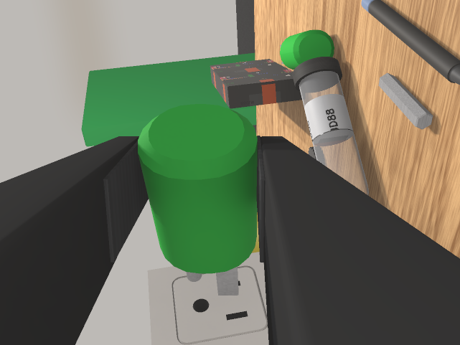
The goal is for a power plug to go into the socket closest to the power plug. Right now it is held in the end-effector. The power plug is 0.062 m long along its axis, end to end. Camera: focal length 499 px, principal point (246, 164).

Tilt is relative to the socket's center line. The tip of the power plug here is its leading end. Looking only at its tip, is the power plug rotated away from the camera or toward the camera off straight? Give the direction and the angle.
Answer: Away from the camera, 8°
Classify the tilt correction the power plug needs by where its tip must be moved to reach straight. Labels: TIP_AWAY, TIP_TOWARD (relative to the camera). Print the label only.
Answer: TIP_TOWARD
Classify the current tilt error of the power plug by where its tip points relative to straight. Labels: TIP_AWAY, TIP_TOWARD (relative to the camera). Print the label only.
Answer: TIP_AWAY
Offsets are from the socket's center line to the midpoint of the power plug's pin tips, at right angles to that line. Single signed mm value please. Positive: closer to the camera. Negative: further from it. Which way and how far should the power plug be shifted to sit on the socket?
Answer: 1
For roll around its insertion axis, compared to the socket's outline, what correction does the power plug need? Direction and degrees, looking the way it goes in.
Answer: Counterclockwise 11°
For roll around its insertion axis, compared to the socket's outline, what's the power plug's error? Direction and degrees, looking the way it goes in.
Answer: Clockwise 11°
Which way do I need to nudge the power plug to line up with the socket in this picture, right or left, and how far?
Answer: Right, 1 mm
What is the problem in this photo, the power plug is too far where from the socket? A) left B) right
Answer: A
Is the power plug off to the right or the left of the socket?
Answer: It's off to the left.
